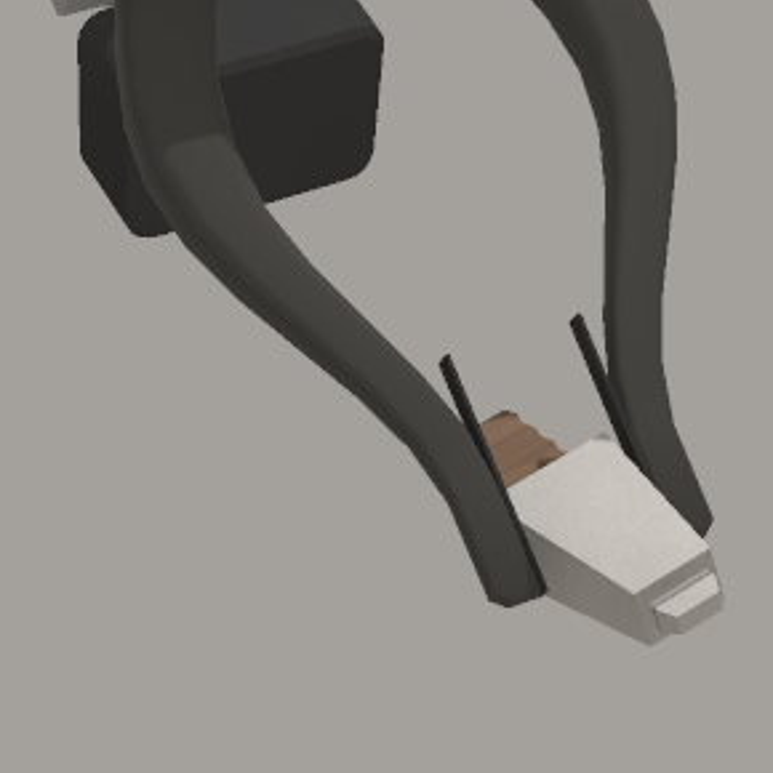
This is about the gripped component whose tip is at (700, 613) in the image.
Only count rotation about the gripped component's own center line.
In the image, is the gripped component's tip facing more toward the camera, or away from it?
Toward

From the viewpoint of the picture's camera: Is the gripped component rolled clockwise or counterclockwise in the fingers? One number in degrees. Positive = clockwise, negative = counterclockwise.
-11
